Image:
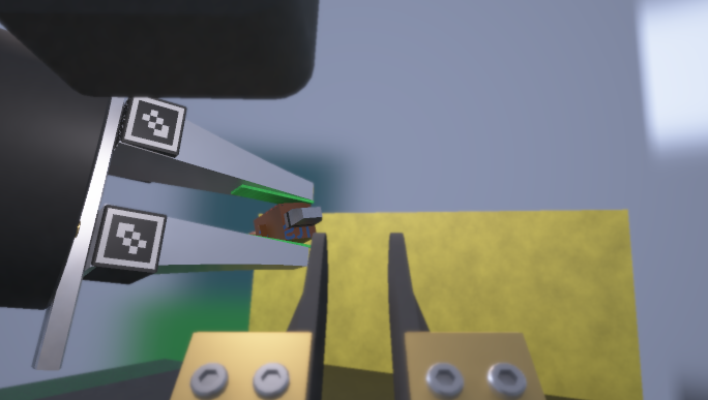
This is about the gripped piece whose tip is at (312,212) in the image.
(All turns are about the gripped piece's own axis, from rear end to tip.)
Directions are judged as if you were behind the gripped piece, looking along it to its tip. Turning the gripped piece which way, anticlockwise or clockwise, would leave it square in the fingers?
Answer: Anticlockwise
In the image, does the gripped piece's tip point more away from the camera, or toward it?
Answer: Toward
